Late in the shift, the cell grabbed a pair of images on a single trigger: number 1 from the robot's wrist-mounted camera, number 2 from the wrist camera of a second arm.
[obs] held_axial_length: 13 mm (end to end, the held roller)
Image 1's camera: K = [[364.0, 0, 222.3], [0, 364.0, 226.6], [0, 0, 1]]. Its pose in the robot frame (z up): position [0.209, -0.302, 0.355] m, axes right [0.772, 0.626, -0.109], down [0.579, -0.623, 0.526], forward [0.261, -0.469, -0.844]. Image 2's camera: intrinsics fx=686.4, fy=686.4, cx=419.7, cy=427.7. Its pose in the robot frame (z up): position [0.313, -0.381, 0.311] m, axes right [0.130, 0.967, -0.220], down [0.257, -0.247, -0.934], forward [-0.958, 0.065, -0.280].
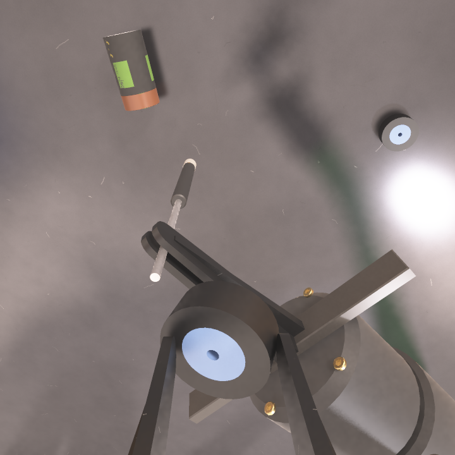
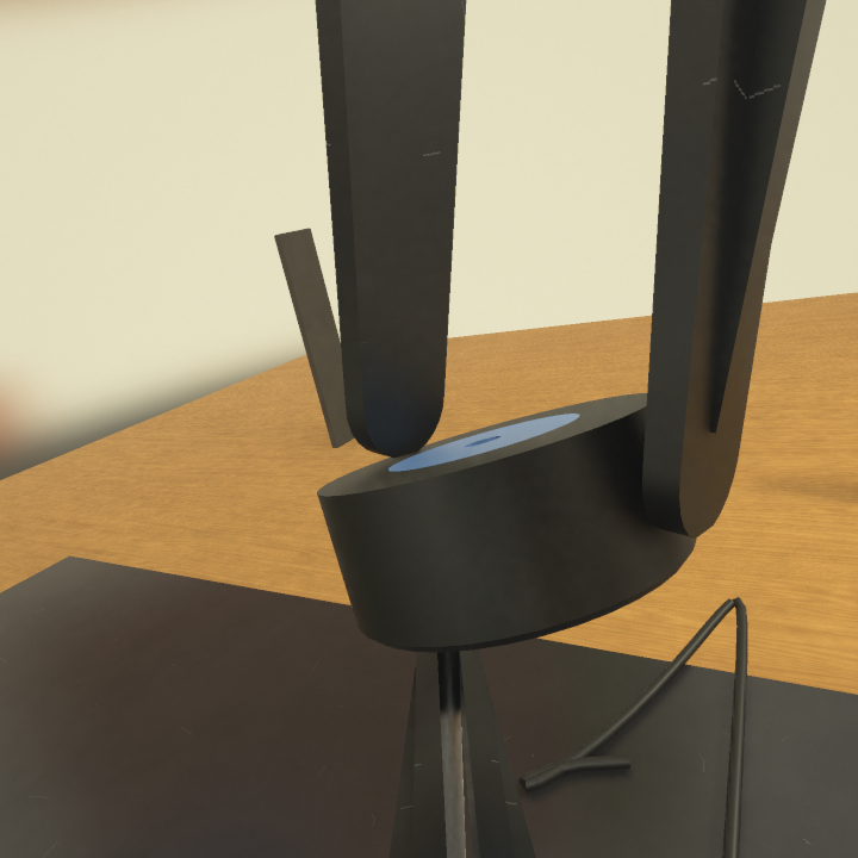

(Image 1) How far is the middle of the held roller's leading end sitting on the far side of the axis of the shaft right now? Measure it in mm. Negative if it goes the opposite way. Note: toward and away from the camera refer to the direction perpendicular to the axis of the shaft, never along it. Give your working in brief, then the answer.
Image 1: leading end at [227, 324], shaft at [155, 277]
Image 2: leading end at [521, 576], shaft at [443, 526]
Let g be the gap along the axis, d the offset away from image 1's camera, and s the offset to the right in image 1
s ≈ 23.4 mm
In image 1 it looks 7.6 mm out along the axis: 0.55 g + 0.82 d - 0.16 s = 7.6
In image 2 it looks -4.9 mm out along the axis: 0.92 g - 0.26 d - 0.31 s = -4.9
Solving: g = 5.4 mm, d = 10.2 mm
Answer: 10.2
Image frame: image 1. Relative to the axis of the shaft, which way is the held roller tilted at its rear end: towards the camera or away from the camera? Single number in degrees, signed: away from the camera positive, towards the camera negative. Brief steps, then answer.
If it were straight, the held roller would be seen about 39° from end-on
It's seen about 43° from end-on
Its rear end leans 43 - 39 = 4° away from the camera, so its leading end points towards the camera
Answer: 4
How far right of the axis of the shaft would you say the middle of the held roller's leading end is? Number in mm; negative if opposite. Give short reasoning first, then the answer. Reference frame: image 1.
Leading end at [227, 324], shaft at [155, 277]
Gap along the axis ≈ 5.3 mm
Pushed straight on, it lands at [227, 313]
Its miss has a component of 76.1 px right
Scale that way ≈ 3.25 px/mm
Offset = 76.1 / 3.25 = 23.4 mm
Answer: 23.4
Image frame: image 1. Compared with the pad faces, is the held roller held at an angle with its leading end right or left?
right
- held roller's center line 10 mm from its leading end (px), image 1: [216, 347]
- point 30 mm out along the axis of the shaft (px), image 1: [132, 348]
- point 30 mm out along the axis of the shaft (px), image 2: [433, 292]
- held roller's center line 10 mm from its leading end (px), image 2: [492, 474]
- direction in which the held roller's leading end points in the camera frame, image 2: [0.28, 0.96, 0.05]
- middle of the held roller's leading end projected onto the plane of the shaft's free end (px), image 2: [522, 626]
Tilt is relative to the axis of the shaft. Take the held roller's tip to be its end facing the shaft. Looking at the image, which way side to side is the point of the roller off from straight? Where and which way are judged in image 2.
Right
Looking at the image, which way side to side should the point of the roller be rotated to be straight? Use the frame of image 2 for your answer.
Left
